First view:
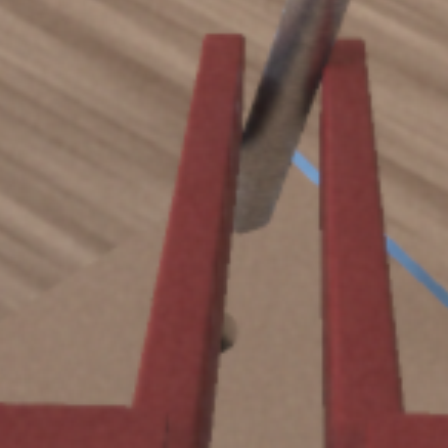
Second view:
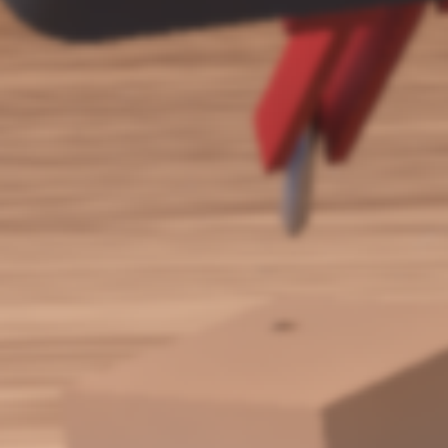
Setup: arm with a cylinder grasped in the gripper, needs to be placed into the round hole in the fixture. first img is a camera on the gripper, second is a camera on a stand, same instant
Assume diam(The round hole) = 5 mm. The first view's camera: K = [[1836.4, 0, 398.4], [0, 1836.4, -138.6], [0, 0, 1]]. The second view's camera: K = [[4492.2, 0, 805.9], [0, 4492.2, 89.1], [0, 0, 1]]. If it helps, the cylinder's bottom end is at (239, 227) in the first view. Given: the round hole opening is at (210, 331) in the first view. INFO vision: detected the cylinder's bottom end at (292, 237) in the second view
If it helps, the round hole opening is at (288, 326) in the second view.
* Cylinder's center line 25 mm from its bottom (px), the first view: (306, 33)
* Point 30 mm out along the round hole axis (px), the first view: (212, 109)
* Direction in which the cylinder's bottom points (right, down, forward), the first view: [-0.26, 0.73, 0.63]
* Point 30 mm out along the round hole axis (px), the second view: (270, 134)
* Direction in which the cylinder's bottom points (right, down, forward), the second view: [-0.11, 0.99, 0.12]
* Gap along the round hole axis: 13.4 mm
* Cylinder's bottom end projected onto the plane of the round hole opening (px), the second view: (300, 322)
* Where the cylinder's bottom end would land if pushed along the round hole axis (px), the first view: (237, 320)

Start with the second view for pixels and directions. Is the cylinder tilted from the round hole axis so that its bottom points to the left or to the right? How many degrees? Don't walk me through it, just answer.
Left, 11 degrees

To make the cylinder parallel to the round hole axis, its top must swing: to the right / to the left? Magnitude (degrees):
Left, 11 degrees

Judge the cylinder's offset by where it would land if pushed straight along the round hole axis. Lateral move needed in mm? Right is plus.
-2.0 mm

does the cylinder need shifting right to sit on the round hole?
no

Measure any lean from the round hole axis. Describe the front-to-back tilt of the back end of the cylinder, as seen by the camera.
Leaning away from the camera

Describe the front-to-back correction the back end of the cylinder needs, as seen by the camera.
Leaning toward the camera

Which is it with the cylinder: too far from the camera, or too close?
Too far from the camera, 1.8 mm.

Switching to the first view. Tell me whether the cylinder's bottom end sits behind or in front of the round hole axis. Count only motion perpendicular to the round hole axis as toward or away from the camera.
Behind

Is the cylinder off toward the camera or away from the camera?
away from the camera

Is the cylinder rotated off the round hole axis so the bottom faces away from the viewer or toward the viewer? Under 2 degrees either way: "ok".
ok
